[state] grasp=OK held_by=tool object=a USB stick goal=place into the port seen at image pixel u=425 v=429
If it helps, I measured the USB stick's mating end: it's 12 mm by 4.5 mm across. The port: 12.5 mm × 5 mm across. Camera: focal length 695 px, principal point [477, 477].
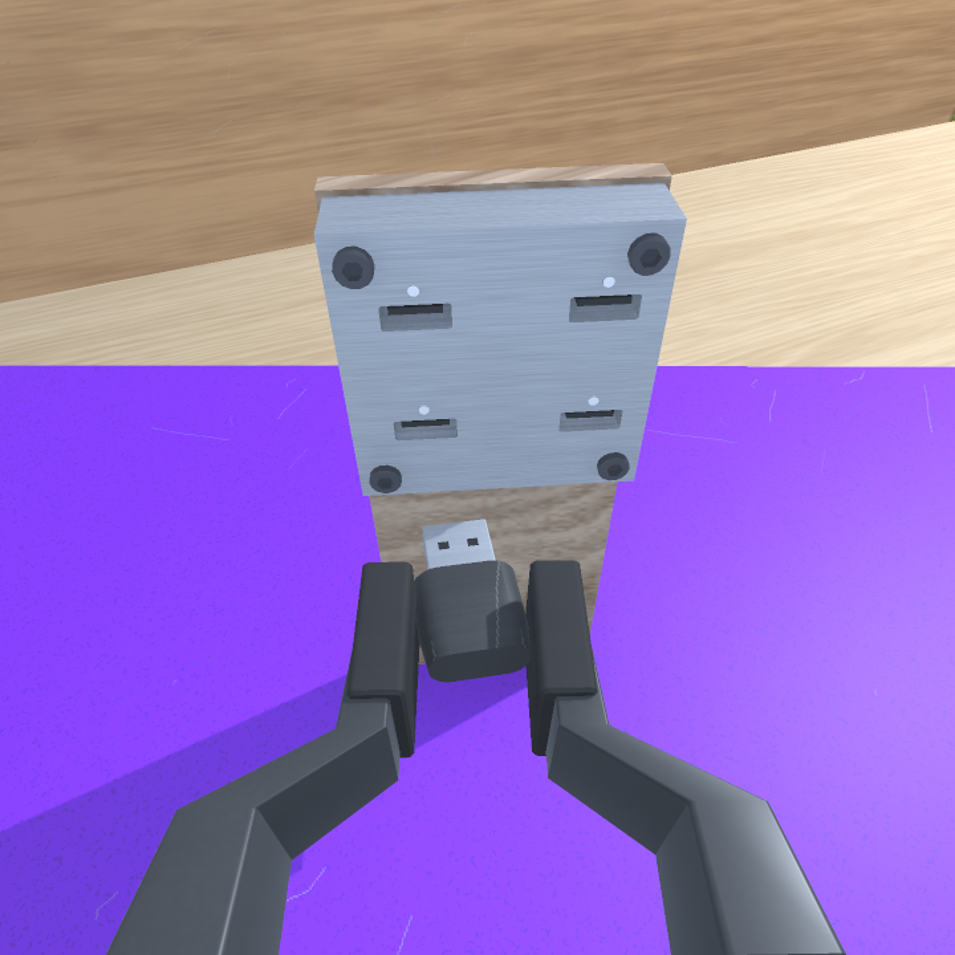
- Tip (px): [454, 530]
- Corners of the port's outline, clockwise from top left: [393, 421], [456, 418], [457, 437], [395, 440]
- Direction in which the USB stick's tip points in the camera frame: [-0.16, -0.65, 0.74]
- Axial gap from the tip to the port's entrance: 20 mm
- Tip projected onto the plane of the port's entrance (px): [450, 458]
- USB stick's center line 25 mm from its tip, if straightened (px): [460, 646]
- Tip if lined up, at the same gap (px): [427, 501]
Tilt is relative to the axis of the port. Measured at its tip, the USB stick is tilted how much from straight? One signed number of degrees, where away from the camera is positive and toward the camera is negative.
+4°
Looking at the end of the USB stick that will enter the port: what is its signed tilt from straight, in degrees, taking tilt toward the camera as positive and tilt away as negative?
-4°
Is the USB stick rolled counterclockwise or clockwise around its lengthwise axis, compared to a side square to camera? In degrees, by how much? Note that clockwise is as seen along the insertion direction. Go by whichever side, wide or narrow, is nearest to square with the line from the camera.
Clockwise, 6 deg
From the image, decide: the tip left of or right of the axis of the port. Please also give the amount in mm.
Right, 5 mm
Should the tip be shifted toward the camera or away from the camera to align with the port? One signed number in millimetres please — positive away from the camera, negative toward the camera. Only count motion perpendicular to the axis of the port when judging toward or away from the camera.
-8
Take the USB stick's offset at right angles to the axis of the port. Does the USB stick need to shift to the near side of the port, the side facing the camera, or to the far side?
near
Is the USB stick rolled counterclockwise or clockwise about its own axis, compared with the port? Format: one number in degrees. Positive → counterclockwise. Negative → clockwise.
-1
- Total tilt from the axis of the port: 7 deg
